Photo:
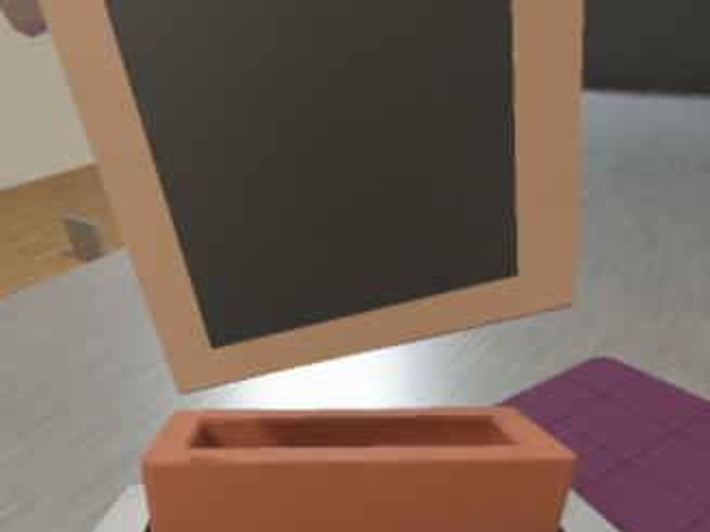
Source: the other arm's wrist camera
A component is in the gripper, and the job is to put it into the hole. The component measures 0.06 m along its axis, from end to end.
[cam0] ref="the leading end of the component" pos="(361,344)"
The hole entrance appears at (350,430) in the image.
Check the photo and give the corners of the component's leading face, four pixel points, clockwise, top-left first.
(199,372), (537,293), (574,306), (178,396)
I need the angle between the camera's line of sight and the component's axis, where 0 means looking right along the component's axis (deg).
78 degrees
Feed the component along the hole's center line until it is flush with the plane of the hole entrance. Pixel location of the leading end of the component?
(355,450)
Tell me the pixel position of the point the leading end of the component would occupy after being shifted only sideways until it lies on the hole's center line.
(355,333)
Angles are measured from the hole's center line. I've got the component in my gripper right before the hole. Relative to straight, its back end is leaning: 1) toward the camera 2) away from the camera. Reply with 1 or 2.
1
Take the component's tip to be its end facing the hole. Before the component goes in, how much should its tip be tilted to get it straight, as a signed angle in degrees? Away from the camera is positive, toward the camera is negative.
-2°
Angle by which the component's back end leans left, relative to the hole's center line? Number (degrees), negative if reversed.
13
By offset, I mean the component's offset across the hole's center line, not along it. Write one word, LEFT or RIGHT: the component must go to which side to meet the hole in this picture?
LEFT
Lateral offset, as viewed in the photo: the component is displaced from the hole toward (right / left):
Right
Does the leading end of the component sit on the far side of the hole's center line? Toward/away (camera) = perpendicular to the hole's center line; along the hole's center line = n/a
No
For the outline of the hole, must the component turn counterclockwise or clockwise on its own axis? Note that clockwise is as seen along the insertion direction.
Counterclockwise
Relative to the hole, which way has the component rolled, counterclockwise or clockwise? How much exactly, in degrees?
Clockwise, 4 degrees
